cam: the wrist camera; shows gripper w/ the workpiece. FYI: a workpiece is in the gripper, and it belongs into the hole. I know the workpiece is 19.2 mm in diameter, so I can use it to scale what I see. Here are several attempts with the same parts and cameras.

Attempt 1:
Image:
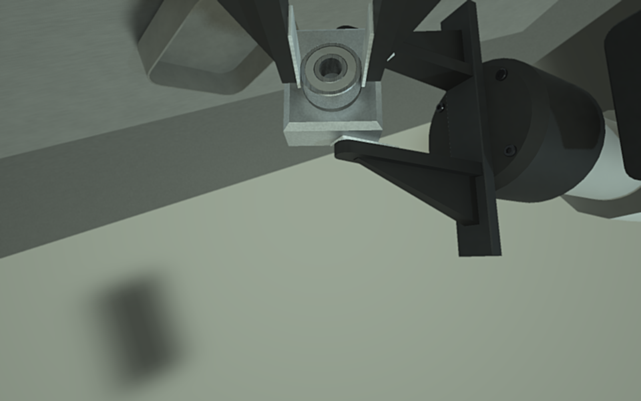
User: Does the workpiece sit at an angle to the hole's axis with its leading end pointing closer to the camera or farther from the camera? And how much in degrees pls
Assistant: 4.0° closer
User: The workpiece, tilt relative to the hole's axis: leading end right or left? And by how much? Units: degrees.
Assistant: 3.5° right

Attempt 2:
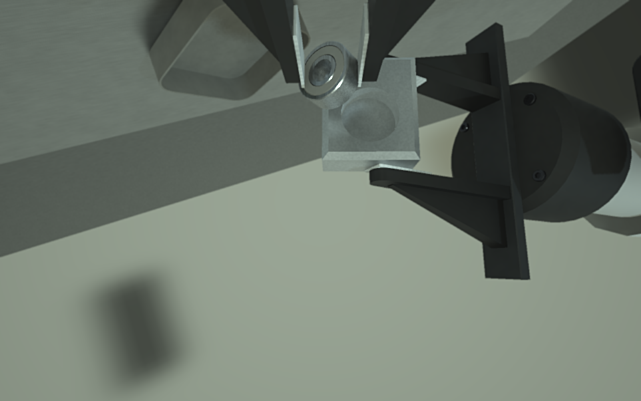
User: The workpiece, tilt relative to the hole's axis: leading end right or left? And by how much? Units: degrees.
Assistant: 33.0° right

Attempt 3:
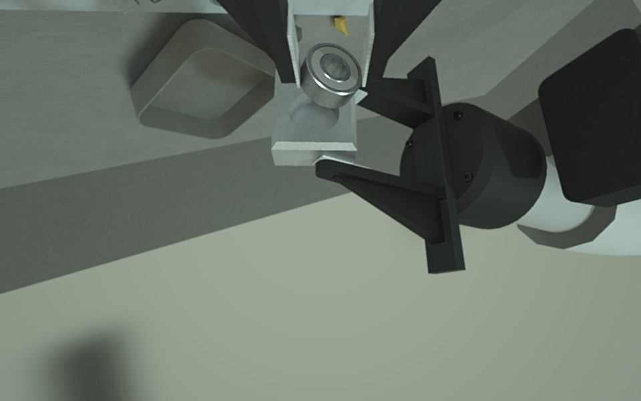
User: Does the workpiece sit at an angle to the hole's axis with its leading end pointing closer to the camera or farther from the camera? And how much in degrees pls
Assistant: 1.7° closer
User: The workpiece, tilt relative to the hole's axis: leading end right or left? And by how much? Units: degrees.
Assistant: 20.0° left

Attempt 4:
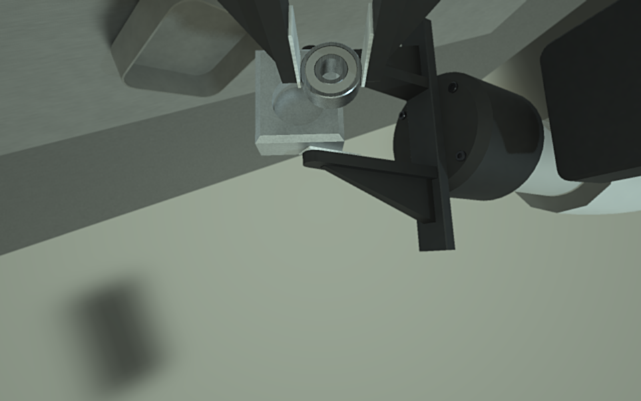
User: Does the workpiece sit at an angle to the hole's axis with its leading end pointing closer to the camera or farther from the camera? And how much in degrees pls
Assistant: 0.4° closer
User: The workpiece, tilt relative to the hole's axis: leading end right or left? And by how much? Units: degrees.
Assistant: 2.9° right

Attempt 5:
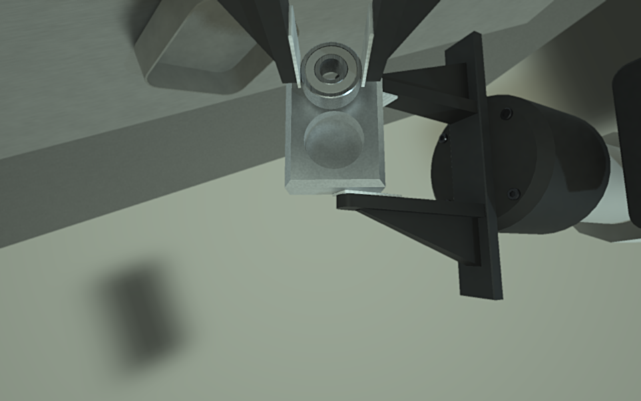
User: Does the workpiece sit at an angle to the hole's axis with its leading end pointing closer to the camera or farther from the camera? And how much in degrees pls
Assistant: 2.3° closer
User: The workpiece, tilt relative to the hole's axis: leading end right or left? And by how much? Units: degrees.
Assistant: 0.0°

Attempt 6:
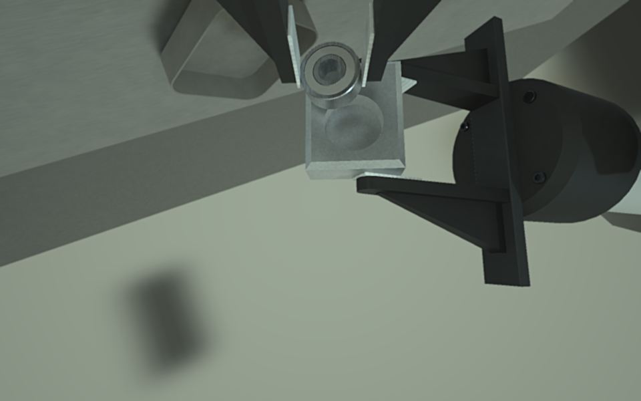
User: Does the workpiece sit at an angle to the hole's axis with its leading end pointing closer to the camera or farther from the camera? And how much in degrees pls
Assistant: 1.6° farther
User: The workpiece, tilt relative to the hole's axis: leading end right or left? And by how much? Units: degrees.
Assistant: 6.1° right
